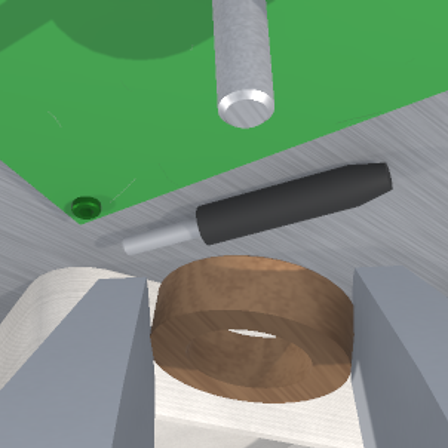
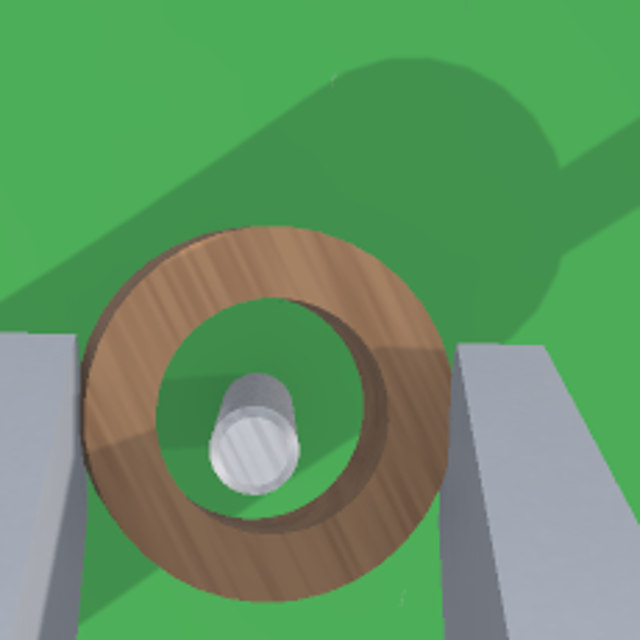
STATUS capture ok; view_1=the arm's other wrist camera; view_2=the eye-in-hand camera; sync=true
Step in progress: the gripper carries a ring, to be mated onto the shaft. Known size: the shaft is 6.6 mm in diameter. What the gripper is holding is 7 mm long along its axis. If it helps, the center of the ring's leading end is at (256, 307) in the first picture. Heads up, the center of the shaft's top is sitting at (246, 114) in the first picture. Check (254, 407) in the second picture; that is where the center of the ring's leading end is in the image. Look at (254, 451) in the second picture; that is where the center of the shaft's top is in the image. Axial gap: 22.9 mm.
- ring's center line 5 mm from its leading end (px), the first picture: (250, 347)
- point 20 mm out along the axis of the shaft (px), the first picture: (256, 260)
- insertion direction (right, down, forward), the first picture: [-0.03, -0.89, 0.45]
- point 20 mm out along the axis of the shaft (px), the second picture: (251, 484)
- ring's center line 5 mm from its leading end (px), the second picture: (269, 414)
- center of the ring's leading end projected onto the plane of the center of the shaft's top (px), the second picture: (256, 382)
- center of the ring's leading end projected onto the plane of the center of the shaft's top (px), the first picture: (245, 142)

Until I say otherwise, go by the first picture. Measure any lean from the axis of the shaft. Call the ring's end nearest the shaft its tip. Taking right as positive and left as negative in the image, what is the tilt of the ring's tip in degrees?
10°

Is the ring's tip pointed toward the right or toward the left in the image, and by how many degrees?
Toward the right, 10°

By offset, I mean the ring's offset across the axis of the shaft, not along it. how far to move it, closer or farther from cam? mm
closer, 5.1 mm
